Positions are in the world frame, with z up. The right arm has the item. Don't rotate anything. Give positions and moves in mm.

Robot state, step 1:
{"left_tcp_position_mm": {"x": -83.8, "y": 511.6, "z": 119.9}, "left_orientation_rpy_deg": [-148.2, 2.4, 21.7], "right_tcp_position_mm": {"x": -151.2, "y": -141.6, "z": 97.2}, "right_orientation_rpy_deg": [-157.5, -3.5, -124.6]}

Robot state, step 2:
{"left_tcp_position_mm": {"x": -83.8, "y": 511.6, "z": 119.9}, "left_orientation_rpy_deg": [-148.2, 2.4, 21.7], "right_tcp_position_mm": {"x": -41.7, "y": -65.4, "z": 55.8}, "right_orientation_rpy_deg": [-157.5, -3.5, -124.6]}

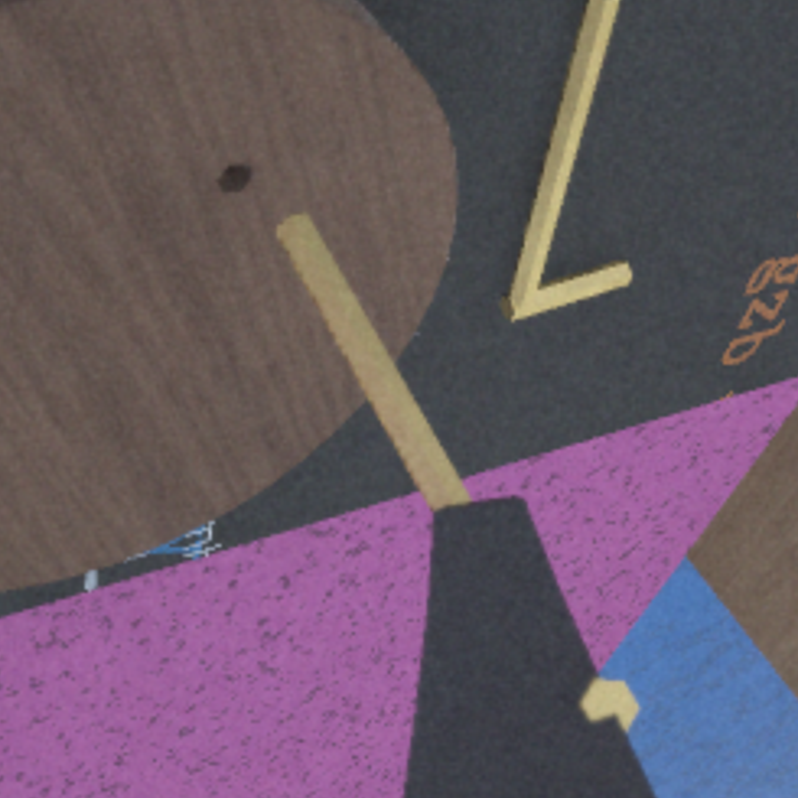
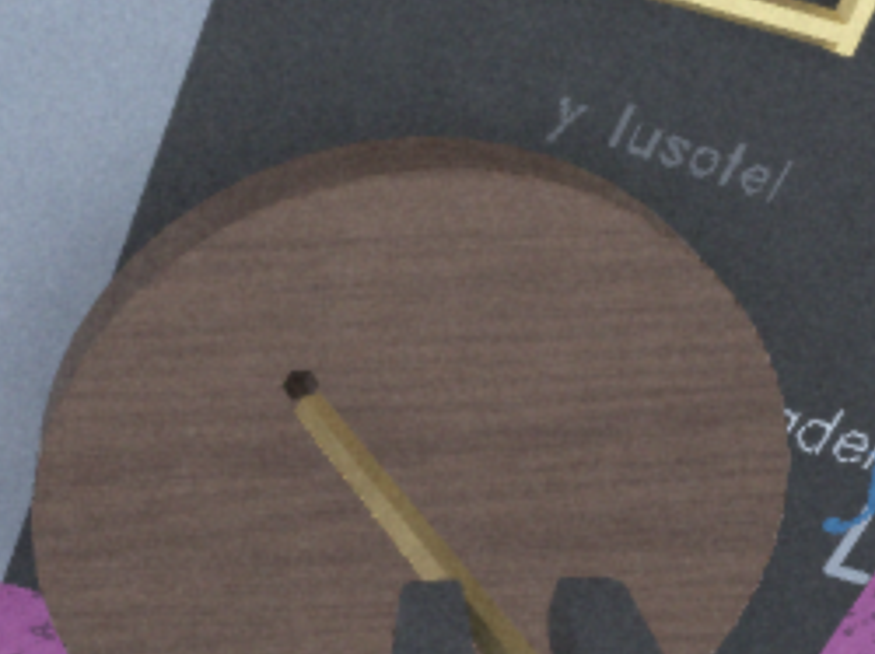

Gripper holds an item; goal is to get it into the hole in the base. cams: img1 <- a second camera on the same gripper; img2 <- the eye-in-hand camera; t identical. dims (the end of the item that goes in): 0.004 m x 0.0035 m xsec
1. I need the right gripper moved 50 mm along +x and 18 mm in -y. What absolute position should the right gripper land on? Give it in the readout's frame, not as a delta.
{"x": 8.3, "y": -83.4, "z": 55.8}

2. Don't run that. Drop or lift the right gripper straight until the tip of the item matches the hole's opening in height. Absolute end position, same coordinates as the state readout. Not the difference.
{"x": -41.7, "y": -65.4, "z": 46.6}

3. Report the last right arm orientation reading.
[-157.5, -3.5, -124.6]

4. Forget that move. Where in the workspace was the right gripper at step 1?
{"x": -151.2, "y": -141.6, "z": 97.2}
